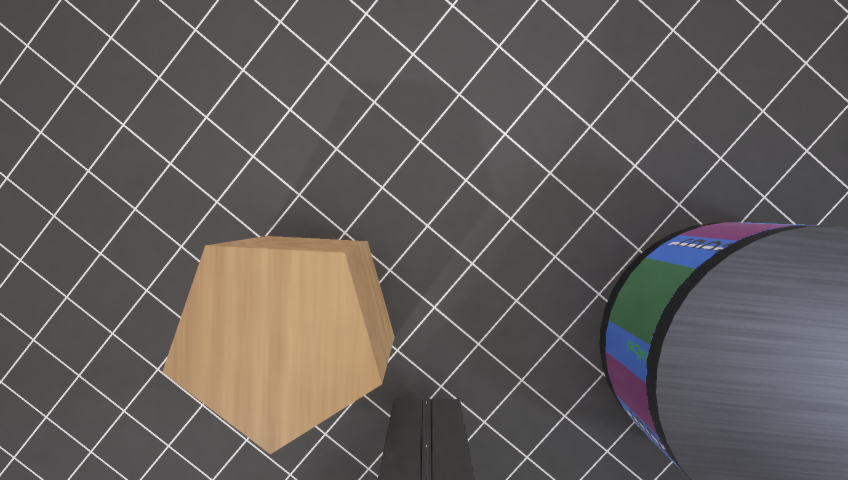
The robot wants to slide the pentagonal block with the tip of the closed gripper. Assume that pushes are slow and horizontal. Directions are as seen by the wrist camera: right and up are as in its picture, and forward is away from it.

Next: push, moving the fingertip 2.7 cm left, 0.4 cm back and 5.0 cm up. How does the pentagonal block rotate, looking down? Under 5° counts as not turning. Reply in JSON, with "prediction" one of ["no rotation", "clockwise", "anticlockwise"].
{"prediction": "anticlockwise"}

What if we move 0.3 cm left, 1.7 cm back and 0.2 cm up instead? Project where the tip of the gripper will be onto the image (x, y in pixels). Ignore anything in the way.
[418, 435]

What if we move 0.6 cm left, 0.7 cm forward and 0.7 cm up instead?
[411, 386]
